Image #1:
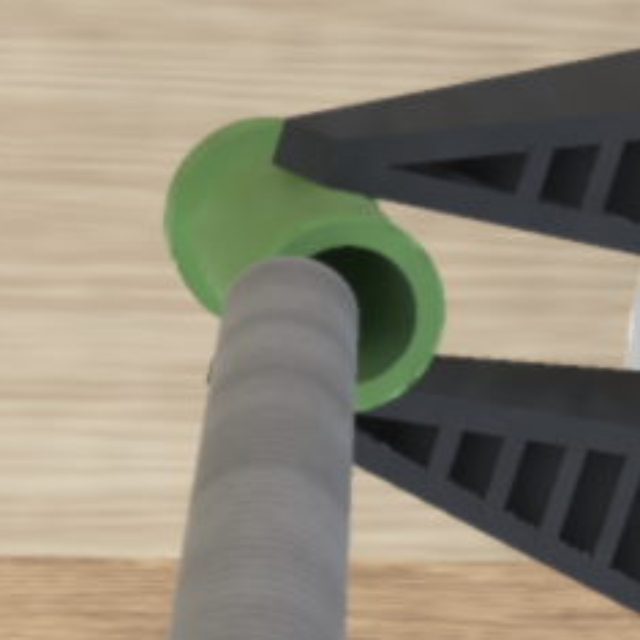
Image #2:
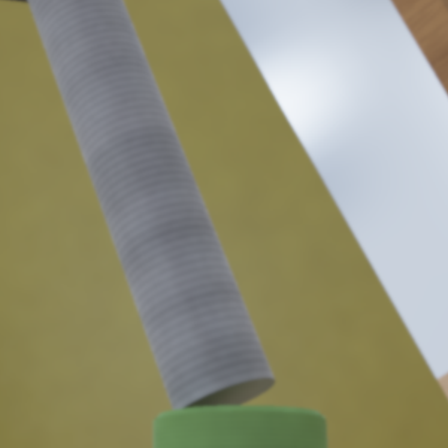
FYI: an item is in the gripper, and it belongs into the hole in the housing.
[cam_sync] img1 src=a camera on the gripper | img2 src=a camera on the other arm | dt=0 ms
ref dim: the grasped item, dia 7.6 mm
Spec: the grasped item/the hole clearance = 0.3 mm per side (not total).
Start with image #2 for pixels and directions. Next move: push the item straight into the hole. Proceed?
Not yet. Tilt the item's tail end 19° to the right and 5° nearer to the camera, pivoting on its tip. Shift the item 1 mm to the right and 3 mm nearer to the camera. Then push it straight in.
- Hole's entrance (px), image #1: [345, 316]
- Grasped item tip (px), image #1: [289, 315]
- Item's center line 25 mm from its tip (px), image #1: [261, 589]
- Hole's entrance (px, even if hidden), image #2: [238, 414]
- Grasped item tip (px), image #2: [225, 399]
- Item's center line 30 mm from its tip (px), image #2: [98, 62]
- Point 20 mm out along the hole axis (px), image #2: [230, 141]
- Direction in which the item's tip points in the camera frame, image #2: [0.32, 0.86, -0.40]
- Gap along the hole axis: 1 mm
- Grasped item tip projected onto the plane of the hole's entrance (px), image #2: [226, 420]
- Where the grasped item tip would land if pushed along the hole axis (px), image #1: [285, 309]
